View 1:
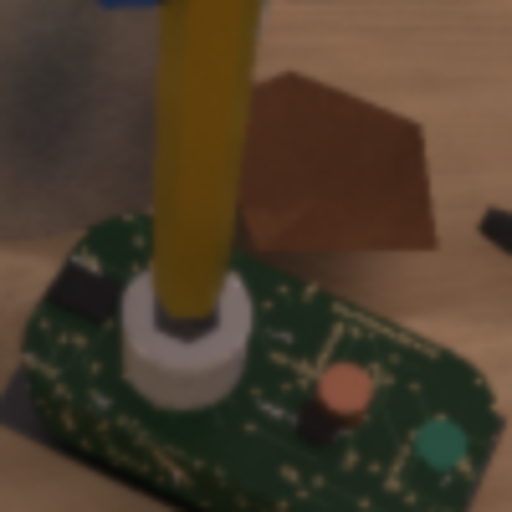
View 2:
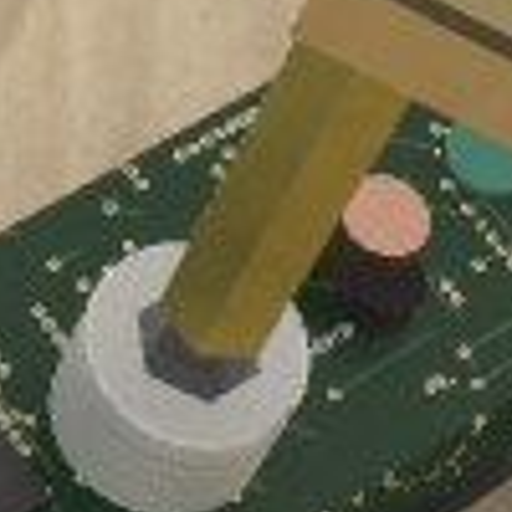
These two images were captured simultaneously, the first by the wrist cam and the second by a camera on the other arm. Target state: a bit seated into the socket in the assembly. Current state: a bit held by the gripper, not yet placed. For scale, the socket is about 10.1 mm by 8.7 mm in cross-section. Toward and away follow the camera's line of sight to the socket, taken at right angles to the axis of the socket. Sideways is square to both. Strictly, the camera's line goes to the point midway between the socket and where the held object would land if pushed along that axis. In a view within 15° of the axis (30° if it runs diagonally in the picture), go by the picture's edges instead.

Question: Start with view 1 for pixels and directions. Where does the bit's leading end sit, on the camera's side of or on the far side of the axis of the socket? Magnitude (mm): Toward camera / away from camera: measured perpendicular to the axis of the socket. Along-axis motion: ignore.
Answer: camera's side, 0.1 mm
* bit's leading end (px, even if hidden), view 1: x=188, y=291
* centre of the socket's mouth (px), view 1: x=186, y=311
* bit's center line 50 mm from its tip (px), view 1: x=209, y=24
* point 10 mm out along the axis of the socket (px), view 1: x=189, y=272
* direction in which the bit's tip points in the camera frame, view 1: [-0.08, 0.33, 0.94]
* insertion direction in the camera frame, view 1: [-0.08, 0.33, 0.94]
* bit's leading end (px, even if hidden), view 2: x=218, y=308
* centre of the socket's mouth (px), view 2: x=198, y=342
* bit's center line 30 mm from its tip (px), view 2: x=338, y=92
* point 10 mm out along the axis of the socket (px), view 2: x=234, y=278
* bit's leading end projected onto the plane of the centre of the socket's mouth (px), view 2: x=199, y=342
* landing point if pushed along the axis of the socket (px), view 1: x=186, y=311
